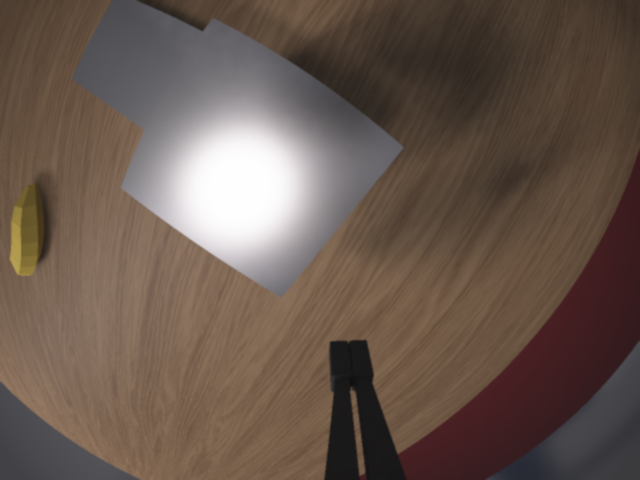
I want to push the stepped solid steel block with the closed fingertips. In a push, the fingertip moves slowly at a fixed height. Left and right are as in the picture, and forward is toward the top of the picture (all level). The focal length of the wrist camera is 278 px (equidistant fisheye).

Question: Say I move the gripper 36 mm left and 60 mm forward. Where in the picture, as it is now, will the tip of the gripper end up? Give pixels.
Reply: (223, 177)

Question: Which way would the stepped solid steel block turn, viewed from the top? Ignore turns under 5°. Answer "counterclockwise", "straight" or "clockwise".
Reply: straight

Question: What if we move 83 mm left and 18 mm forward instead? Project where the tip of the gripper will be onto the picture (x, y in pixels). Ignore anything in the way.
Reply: (124, 298)

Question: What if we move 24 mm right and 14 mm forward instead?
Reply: (419, 314)
